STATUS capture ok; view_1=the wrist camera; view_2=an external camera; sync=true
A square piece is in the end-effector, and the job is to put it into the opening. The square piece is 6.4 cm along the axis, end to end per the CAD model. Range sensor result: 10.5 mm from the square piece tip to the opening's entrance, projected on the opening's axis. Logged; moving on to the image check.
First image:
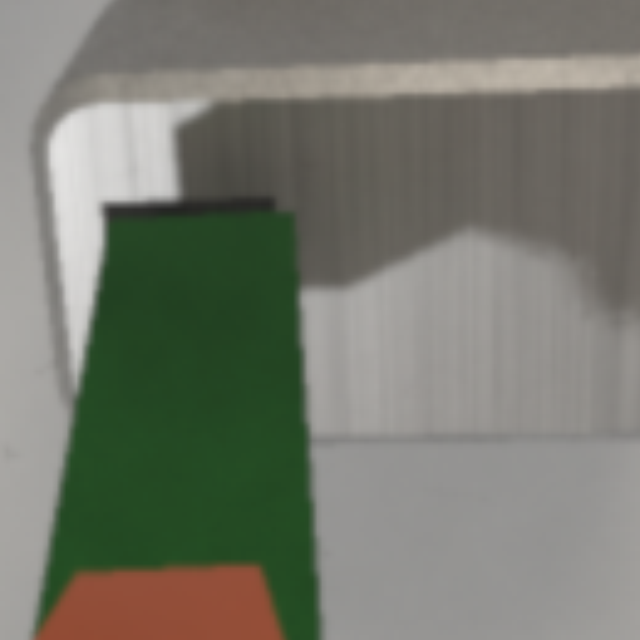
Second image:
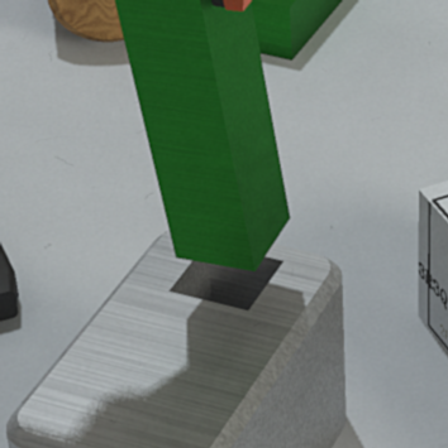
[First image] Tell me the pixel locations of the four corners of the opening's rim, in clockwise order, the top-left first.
[100, 201], [274, 196], [282, 355], [116, 358]

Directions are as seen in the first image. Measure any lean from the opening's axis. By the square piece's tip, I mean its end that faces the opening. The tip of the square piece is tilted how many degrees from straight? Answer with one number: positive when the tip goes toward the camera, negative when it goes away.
+3°

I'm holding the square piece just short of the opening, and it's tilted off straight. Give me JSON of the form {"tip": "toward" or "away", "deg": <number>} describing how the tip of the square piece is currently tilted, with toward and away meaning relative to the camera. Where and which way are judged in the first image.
{"tip": "toward", "deg": 3}

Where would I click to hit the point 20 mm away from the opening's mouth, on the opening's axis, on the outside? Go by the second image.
[219, 178]

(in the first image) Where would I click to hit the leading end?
[207, 297]

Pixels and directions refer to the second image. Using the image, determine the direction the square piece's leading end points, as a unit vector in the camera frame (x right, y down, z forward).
[0.05, 0.75, 0.66]

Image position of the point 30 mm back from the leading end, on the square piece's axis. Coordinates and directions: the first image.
[196, 542]

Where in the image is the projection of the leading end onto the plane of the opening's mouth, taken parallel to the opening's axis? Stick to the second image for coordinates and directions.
[237, 288]

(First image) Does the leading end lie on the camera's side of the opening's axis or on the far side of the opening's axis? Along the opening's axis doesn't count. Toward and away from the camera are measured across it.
Camera's side

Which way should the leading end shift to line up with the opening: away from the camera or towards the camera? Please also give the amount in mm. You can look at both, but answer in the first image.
Away, 3.6 mm

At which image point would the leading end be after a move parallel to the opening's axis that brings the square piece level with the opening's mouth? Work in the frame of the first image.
[219, 245]

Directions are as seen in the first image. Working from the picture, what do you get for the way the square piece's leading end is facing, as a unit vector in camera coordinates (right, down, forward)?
[0.00, -0.45, 0.89]

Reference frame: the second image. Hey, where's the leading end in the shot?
[233, 237]

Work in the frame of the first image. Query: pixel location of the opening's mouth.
[193, 279]

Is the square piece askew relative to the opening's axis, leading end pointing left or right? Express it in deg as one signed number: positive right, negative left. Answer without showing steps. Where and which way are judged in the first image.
-5

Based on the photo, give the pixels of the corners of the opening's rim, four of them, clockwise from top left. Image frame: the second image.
[206, 242], [284, 261], [248, 310], [168, 291]

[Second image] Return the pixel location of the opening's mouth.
[227, 275]
